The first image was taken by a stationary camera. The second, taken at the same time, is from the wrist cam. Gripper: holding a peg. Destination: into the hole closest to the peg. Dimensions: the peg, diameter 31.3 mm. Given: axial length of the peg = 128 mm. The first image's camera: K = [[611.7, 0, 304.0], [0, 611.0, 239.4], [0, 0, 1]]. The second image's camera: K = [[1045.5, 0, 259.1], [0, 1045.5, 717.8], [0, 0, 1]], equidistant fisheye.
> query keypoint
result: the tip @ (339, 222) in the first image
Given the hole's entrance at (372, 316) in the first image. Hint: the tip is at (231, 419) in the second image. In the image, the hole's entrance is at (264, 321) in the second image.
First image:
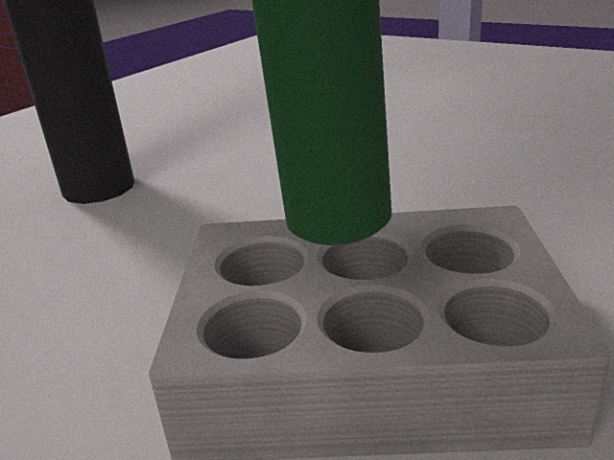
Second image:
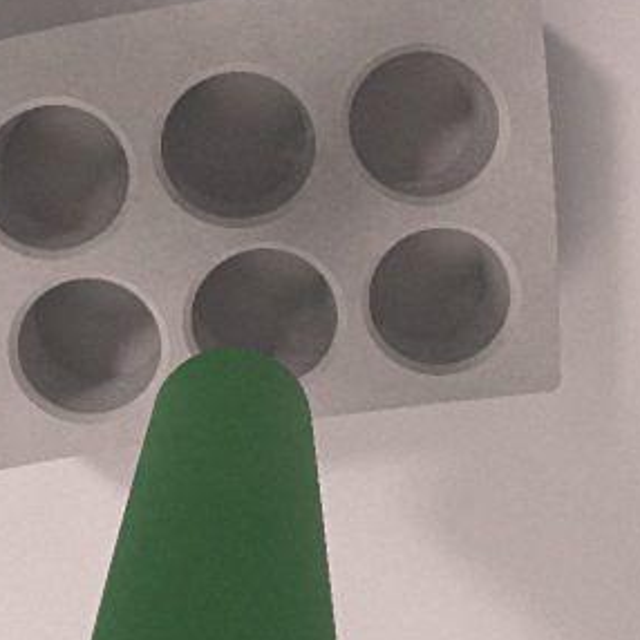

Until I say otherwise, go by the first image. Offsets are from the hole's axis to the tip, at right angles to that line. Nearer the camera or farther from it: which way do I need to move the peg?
Farther from it.
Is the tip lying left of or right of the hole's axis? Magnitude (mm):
Left, 9.3 mm
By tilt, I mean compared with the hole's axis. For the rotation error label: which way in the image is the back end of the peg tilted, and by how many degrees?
Left, 3°
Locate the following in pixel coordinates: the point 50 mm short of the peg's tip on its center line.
(320, 50)
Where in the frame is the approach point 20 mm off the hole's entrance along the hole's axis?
(371, 266)
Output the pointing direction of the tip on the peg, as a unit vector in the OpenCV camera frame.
[0.12, 0.87, 0.48]
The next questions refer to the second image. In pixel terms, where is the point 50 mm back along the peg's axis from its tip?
(223, 531)
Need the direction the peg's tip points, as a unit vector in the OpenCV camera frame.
[0.00, -0.60, 0.80]
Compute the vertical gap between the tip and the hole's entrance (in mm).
41.2 mm
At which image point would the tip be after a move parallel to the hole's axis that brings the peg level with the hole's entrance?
(228, 358)
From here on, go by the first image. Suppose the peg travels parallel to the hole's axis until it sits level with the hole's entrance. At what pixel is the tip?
(345, 332)
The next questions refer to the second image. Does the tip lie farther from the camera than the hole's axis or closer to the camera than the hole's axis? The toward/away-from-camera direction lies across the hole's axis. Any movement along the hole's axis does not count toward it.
Farther
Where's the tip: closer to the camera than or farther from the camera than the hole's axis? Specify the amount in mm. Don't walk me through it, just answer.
Farther, 8.3 mm
